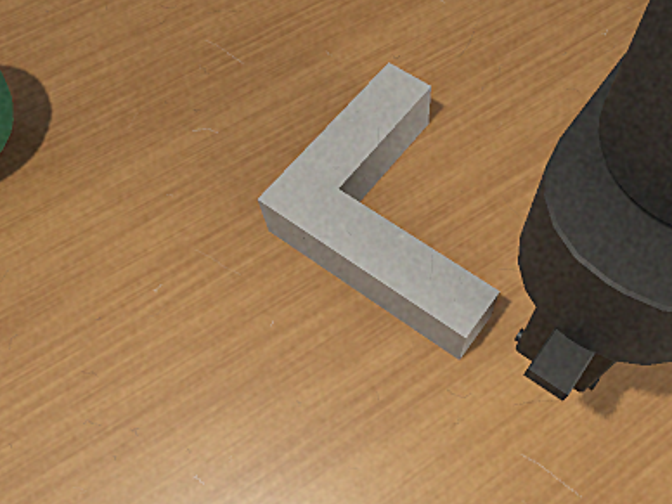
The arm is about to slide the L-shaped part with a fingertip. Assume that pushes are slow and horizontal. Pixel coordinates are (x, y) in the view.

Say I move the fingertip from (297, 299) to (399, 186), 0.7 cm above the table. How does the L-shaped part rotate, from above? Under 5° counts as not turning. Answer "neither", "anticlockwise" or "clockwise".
neither
